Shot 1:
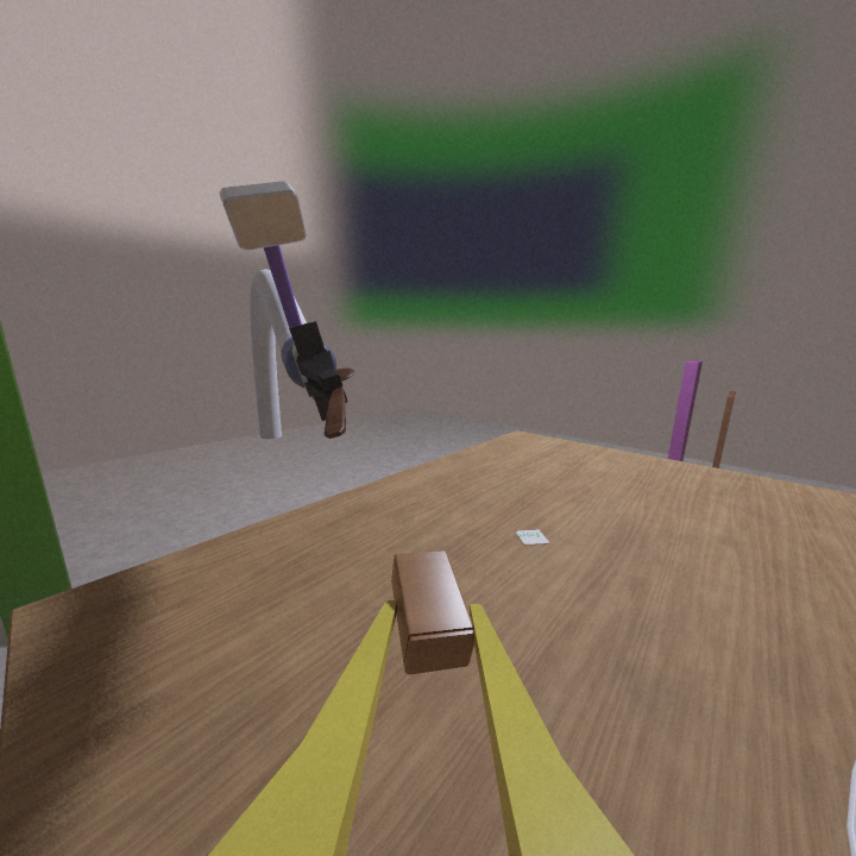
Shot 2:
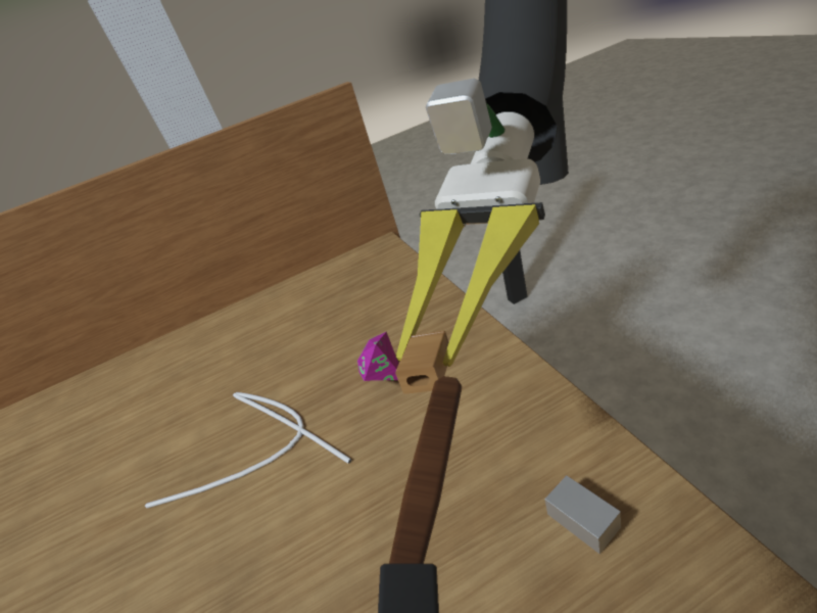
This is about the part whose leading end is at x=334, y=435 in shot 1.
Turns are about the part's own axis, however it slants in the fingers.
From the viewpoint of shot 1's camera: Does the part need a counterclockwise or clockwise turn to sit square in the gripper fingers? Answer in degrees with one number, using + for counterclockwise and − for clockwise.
0
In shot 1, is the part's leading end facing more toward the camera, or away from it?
Toward
